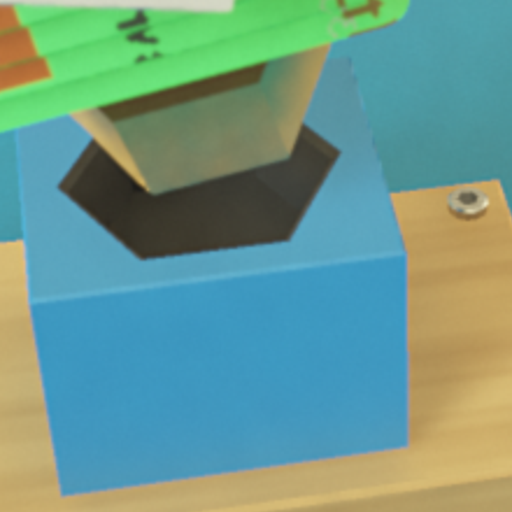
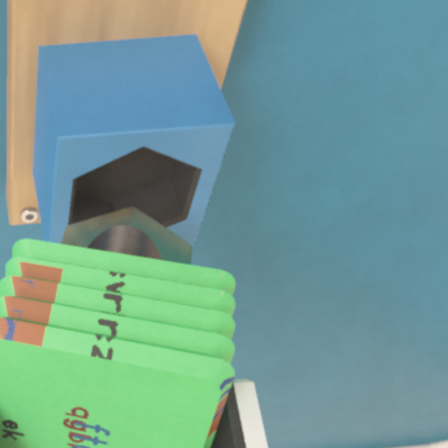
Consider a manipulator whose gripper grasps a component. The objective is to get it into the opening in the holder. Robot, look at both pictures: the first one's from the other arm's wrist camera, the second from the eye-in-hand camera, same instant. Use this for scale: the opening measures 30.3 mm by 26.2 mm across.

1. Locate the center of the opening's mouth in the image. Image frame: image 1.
(200, 169)
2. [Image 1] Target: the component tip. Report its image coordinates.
(202, 79)
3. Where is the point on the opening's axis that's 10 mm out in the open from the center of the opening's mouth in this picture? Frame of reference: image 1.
(194, 99)
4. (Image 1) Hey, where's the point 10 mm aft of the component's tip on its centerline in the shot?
(179, 29)
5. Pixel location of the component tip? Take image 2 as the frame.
(124, 260)
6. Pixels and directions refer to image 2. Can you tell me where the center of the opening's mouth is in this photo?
(132, 200)
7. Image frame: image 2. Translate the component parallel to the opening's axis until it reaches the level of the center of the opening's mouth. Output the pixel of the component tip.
(110, 203)
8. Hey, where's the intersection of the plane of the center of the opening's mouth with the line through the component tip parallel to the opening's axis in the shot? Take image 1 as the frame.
(212, 196)
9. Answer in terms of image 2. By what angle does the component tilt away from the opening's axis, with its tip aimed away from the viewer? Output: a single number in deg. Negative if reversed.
+18
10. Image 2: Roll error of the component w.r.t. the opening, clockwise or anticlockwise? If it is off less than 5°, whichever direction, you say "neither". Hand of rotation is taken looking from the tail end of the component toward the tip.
neither
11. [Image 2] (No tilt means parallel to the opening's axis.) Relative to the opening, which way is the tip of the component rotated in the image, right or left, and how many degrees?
Right, 15 degrees
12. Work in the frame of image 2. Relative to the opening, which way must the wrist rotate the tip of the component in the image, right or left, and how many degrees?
Left, 15 degrees
